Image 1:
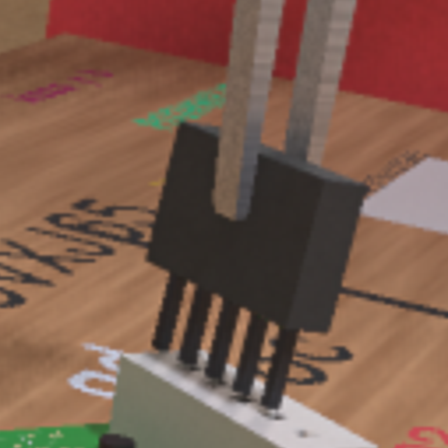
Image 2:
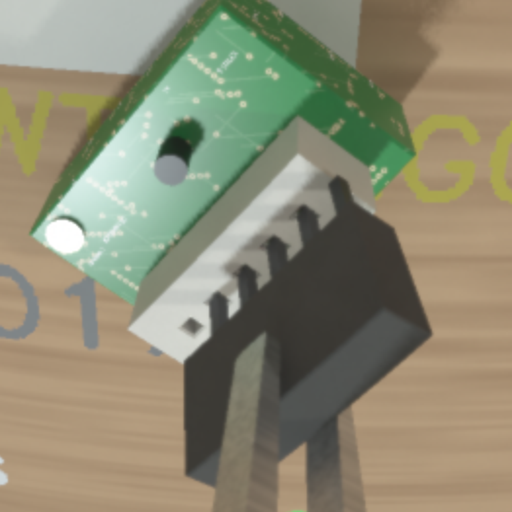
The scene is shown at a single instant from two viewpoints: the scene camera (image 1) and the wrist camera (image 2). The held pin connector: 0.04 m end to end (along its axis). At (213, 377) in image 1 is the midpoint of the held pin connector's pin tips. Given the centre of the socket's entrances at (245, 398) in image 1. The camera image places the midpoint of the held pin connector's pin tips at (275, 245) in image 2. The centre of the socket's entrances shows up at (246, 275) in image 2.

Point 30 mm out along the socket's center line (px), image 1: (274, 225)
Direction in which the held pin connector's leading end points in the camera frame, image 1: [-0.23, 0.96, 0.18]
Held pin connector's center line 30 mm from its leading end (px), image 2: (295, 366)
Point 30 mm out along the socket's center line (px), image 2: (236, 389)
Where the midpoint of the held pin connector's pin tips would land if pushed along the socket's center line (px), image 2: (276, 242)
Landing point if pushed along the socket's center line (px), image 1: (212, 381)
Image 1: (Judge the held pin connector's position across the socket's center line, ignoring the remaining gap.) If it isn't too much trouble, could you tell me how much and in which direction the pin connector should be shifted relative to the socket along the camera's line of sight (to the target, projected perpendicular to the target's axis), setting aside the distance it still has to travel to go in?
6.6 mm toward the camera
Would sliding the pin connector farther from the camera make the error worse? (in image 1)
Yes
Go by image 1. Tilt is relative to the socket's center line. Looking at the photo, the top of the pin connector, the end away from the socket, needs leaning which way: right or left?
left
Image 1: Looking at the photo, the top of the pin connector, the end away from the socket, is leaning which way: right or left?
right
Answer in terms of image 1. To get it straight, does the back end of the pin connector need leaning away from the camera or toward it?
Toward the camera
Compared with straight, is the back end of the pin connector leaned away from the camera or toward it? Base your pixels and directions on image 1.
Away from the camera
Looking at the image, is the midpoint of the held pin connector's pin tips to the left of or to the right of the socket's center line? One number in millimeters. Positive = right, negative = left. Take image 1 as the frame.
-5.8
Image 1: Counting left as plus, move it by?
-5.8 mm
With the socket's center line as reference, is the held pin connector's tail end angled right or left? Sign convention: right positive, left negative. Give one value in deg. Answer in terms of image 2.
6
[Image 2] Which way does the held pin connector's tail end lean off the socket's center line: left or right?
Right
